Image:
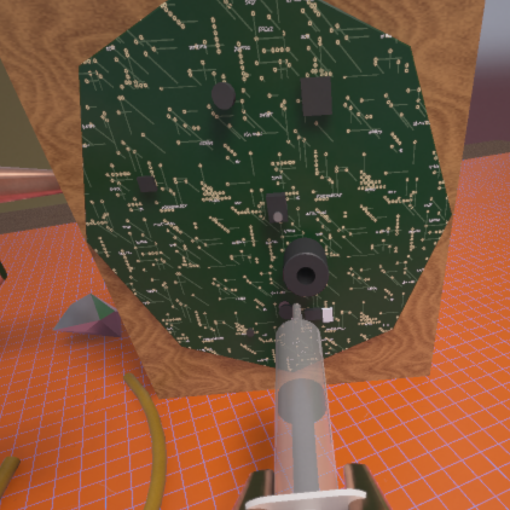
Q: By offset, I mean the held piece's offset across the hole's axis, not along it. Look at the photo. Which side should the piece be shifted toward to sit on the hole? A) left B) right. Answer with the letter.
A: B
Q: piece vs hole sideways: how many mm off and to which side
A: 4.0 mm, left
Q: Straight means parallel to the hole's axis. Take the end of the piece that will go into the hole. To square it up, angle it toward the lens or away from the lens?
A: Away from the lens
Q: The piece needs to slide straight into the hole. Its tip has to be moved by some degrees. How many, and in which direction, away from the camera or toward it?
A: 6 degrees, away from the camera.
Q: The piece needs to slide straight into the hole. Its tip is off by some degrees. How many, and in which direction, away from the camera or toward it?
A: 6 degrees, toward the camera.
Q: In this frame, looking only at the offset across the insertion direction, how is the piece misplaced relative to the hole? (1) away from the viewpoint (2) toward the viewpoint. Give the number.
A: 1
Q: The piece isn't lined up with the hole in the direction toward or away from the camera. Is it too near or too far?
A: Too far
